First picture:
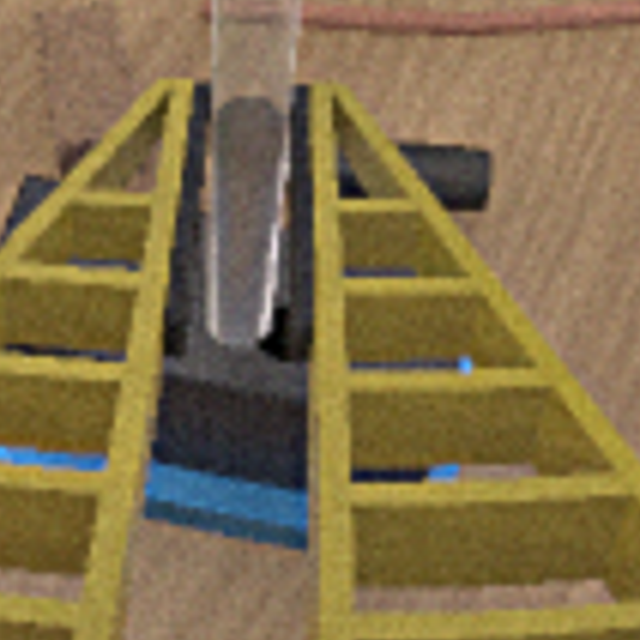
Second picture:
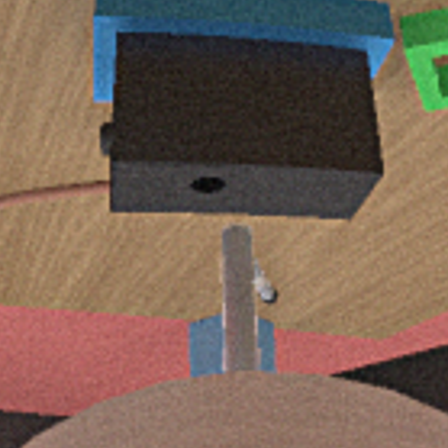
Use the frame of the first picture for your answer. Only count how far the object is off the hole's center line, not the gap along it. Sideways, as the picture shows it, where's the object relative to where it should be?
Too far left

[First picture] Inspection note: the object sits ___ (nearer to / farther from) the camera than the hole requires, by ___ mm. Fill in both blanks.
Nearer to, 6.0 mm

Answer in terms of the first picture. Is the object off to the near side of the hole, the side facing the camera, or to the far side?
near

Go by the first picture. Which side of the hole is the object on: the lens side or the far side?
the lens side
